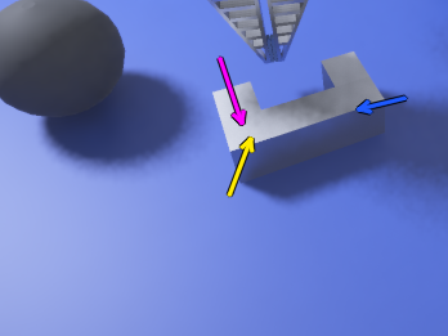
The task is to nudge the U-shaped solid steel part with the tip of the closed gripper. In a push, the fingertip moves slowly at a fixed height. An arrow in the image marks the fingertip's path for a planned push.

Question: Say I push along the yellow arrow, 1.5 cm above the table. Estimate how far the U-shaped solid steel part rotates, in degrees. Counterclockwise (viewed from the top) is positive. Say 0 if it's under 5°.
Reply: -17
